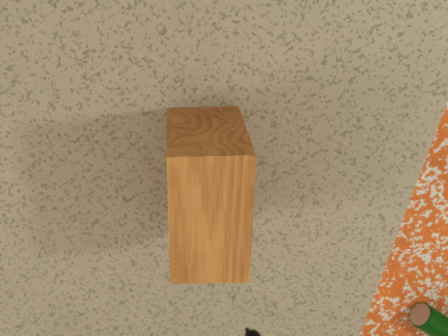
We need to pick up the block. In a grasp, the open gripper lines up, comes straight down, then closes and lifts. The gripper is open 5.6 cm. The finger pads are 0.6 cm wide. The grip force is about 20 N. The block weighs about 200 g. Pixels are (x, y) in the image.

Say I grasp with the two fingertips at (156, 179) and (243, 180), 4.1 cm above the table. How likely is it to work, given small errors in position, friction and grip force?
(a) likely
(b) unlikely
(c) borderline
c
